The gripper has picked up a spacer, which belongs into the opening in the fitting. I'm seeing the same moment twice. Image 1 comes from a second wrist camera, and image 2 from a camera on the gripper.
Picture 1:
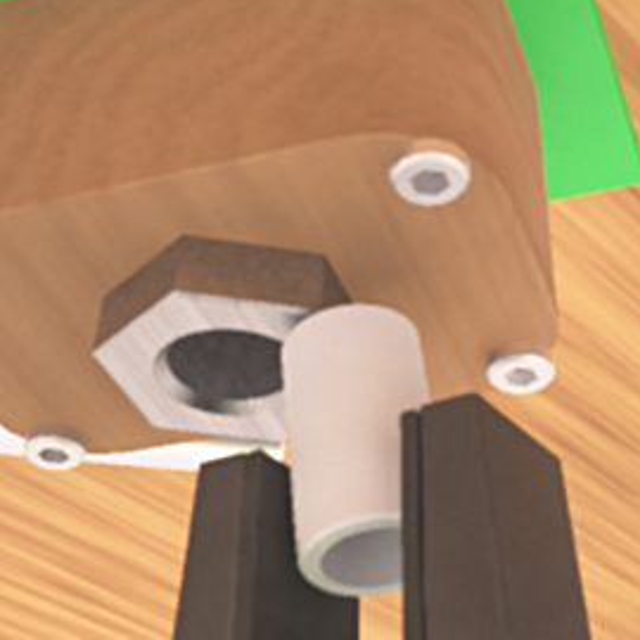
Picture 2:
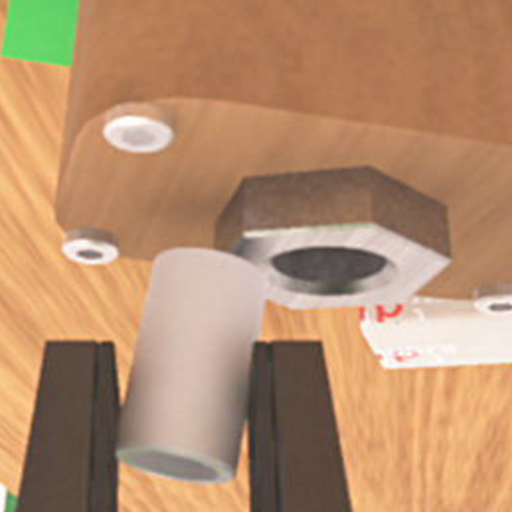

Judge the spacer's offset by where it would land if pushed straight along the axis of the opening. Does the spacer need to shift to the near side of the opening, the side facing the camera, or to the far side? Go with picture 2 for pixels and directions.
far
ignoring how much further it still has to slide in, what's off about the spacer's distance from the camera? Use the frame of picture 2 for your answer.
it's too close
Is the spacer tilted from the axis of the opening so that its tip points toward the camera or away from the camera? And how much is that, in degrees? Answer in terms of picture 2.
2° away
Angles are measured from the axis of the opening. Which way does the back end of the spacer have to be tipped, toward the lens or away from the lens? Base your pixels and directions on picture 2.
Away from the lens
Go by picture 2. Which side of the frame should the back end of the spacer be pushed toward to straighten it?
Right
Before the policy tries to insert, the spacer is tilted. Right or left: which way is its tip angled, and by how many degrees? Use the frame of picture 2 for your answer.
Right, 8 degrees
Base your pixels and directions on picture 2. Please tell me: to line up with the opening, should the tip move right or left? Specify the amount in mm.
13.1 mm right
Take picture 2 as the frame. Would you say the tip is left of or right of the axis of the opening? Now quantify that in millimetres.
13.1 mm left
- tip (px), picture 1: (350, 348)
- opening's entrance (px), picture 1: (231, 374)
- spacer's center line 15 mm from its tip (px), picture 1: (369, 492)
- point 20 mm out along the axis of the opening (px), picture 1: (210, 573)
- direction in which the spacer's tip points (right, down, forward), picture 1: [-0.12, -0.66, 0.74]
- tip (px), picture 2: (210, 273)
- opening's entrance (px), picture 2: (328, 272)
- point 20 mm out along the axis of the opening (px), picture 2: (332, 457)
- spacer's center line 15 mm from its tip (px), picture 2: (184, 406)
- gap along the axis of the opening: 1.1 mm
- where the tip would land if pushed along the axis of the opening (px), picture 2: (210, 264)
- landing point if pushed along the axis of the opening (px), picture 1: (351, 339)
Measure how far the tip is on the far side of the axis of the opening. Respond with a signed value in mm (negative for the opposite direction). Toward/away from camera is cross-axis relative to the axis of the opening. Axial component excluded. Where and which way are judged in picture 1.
-7.2
